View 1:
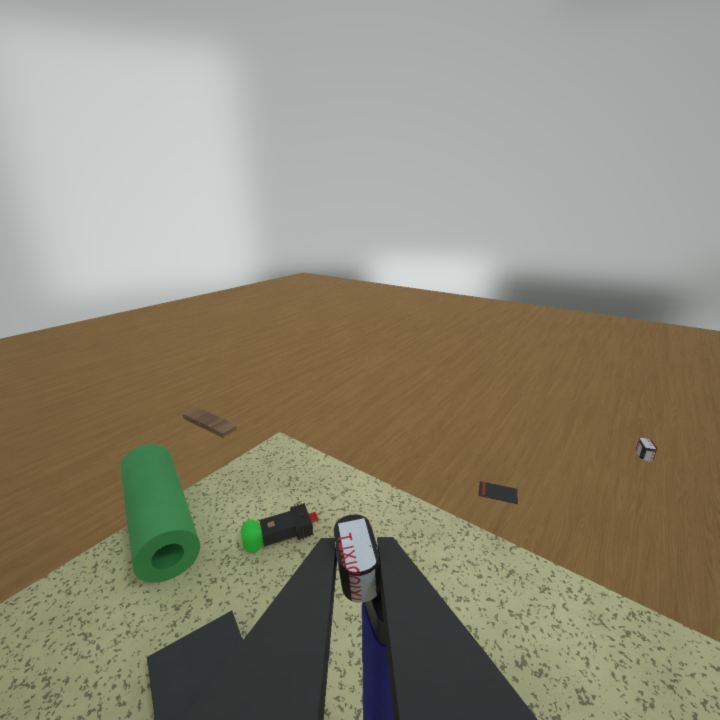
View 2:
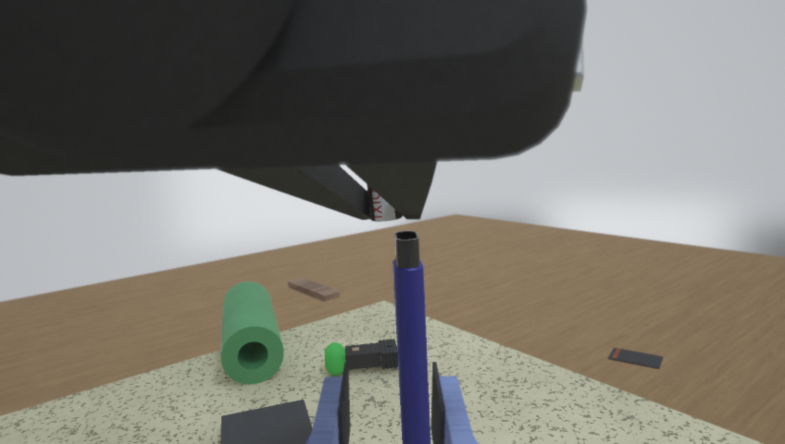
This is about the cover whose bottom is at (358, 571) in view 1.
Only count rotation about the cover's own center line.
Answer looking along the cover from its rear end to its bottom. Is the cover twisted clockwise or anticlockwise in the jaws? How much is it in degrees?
Anticlockwise, 11 deg
